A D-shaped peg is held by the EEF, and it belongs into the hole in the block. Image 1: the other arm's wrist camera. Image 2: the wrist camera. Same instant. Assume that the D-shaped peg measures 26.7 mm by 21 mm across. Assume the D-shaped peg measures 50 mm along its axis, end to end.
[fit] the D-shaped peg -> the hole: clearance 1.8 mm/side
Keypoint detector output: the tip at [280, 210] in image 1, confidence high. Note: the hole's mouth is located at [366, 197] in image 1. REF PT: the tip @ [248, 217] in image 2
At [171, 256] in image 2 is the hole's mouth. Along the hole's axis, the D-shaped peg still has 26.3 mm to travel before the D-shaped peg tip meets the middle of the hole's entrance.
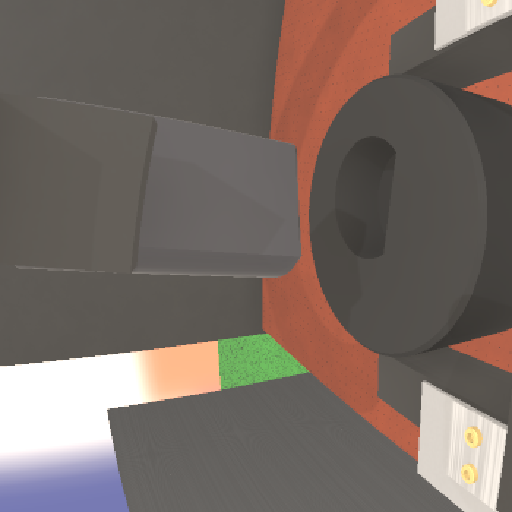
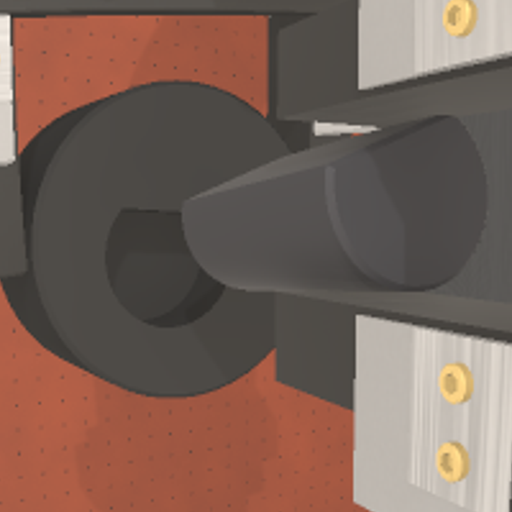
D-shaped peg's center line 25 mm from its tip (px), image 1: [159, 196]
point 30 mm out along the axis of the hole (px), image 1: [250, 194]
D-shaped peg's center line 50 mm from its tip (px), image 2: [416, 189]
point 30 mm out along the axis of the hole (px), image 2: [247, 263]
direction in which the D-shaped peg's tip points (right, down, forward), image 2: [-0.52, 0.01, 0.86]
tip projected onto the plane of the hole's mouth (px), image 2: [182, 216]
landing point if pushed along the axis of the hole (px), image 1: [386, 211]

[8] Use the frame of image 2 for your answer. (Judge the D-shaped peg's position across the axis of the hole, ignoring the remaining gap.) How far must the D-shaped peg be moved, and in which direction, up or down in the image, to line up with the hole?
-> 8.4 mm down

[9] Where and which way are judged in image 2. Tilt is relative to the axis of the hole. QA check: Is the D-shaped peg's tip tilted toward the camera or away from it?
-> The tip is tilted 7° away from the camera.

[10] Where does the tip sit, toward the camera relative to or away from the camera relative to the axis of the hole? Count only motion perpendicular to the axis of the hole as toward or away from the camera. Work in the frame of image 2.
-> away

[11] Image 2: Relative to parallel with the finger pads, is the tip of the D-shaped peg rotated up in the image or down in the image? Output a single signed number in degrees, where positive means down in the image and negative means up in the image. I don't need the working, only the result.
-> 4

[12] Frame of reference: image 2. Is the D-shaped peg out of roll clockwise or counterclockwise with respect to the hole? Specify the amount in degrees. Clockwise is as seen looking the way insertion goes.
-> counterclockwise, 26°

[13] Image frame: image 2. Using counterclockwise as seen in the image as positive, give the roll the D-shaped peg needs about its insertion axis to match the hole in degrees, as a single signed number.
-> -26
